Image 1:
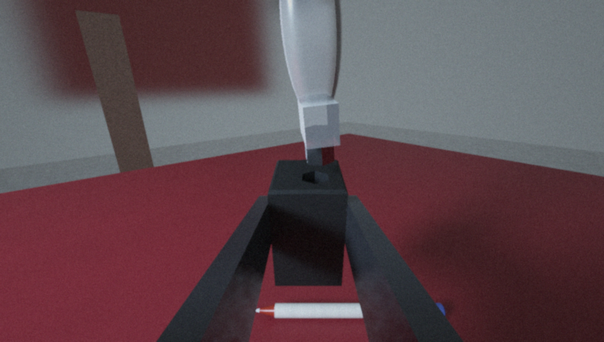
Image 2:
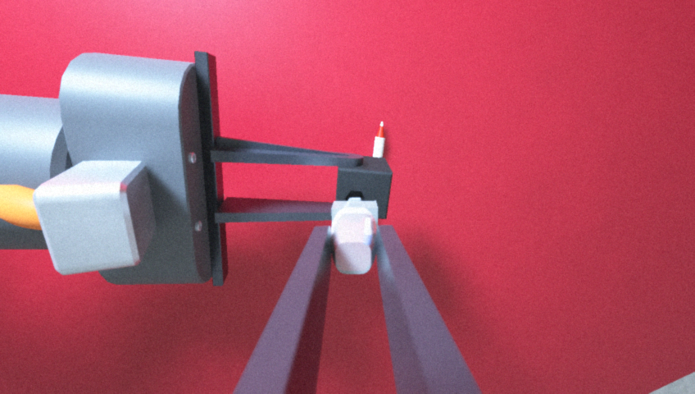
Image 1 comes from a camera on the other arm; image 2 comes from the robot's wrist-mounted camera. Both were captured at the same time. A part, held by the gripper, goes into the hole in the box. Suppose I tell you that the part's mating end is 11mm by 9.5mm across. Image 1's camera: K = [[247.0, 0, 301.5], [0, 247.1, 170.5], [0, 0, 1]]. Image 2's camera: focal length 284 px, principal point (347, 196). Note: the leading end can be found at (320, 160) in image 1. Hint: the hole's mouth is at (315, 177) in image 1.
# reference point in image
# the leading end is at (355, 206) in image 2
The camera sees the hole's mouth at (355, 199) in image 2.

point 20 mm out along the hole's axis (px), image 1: (315, 123)
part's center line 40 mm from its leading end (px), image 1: (310, 34)
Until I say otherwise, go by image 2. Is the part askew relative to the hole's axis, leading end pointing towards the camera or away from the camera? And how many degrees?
away, 5°
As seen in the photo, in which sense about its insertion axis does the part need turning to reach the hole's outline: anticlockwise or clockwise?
clockwise
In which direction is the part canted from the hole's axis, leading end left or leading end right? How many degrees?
right, 1°
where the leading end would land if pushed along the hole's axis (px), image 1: (319, 176)
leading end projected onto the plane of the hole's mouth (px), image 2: (355, 202)
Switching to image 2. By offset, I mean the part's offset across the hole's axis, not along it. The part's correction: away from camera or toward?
Toward the camera.
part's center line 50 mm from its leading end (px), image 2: (353, 244)
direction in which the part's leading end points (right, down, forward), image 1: [0.10, 0.90, 0.43]
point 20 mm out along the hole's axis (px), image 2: (355, 212)
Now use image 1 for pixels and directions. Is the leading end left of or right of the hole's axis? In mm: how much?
right, 2 mm
